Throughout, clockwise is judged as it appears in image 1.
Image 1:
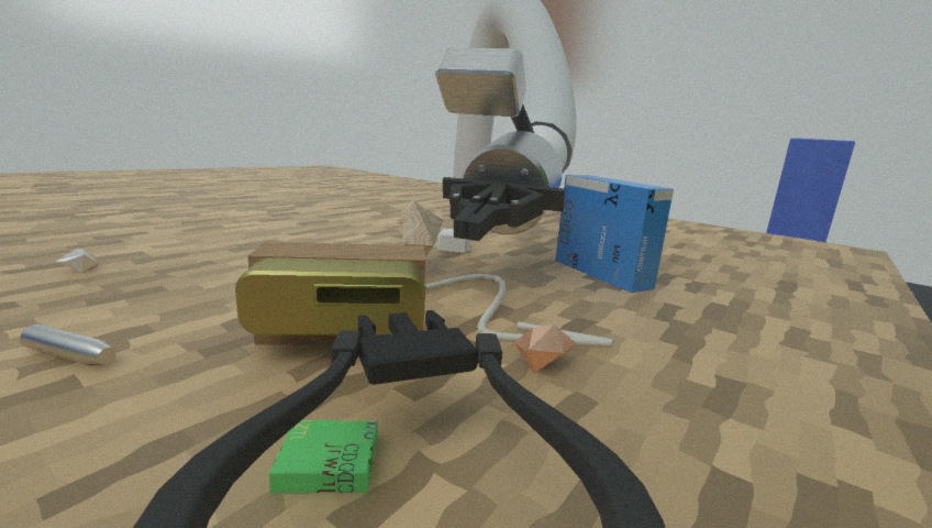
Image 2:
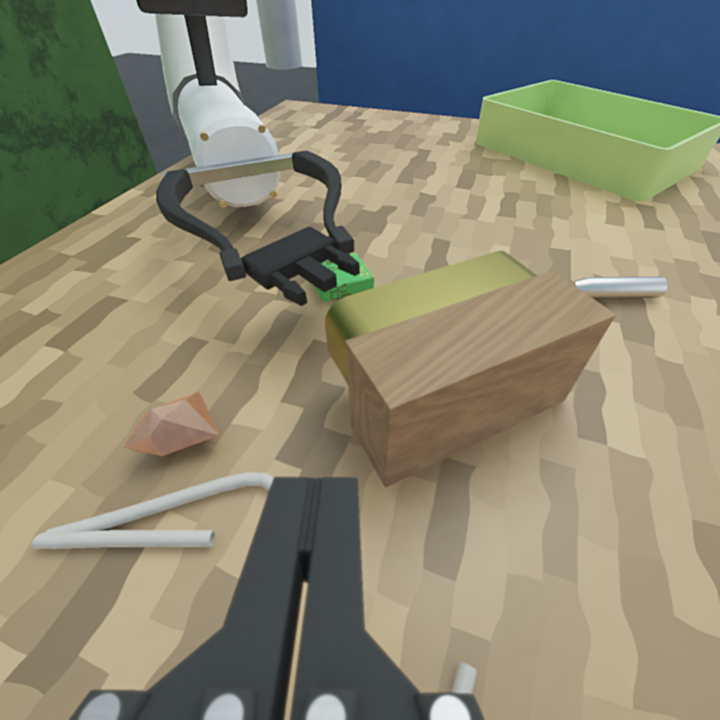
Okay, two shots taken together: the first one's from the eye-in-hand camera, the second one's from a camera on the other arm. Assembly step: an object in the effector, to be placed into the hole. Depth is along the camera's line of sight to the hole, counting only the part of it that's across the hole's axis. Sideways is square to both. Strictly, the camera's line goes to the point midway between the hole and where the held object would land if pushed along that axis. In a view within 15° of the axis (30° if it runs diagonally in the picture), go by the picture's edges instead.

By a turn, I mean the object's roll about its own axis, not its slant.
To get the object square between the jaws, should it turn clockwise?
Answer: no
